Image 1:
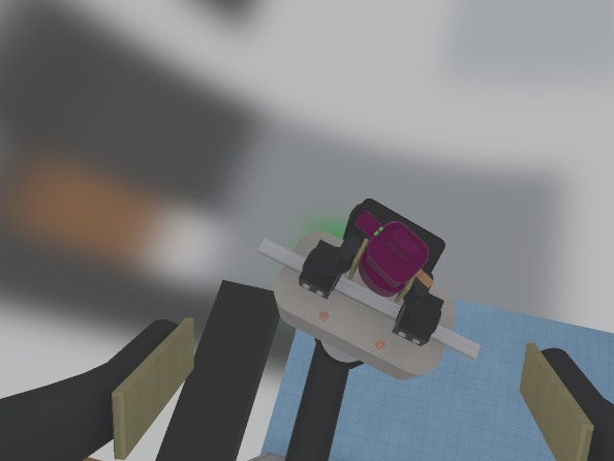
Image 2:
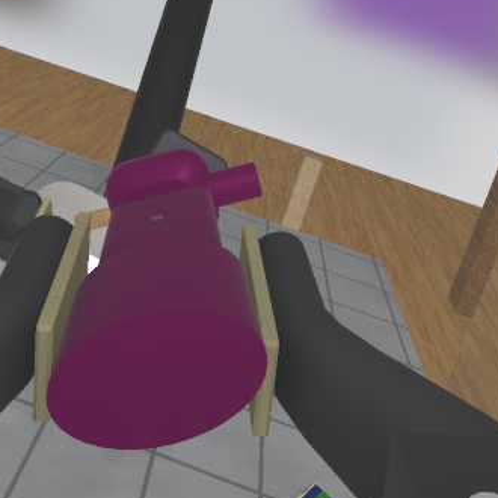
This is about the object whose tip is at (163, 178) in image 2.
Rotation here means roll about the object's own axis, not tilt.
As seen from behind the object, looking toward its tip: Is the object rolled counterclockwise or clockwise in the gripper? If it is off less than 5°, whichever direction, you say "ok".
Counterclockwise

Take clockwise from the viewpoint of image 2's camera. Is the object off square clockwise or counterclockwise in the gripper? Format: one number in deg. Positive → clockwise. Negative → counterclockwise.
-18

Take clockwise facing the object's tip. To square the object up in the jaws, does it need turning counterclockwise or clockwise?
Counterclockwise

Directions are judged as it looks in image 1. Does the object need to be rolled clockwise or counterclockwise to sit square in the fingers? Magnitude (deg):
Counterclockwise, 18°
